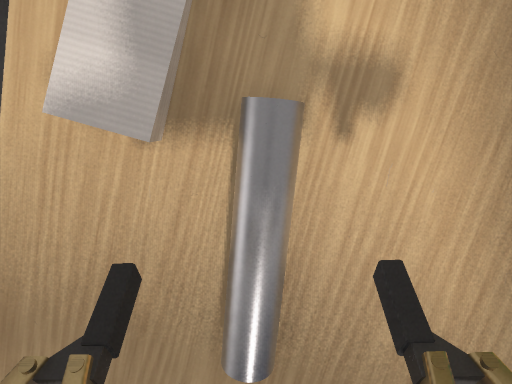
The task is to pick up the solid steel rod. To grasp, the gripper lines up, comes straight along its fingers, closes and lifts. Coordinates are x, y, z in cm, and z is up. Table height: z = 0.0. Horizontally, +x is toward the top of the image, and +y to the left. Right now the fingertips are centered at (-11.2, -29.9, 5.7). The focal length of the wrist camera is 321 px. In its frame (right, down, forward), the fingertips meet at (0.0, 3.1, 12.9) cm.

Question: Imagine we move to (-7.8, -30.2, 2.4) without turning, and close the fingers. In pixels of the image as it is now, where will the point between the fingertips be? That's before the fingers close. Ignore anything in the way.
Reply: (264, 173)

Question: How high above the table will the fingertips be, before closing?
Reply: 2.4 cm

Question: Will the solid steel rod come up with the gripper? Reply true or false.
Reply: false

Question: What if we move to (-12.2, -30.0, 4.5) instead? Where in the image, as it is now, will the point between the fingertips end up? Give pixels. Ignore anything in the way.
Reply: (258, 278)

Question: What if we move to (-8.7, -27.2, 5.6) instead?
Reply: (187, 207)
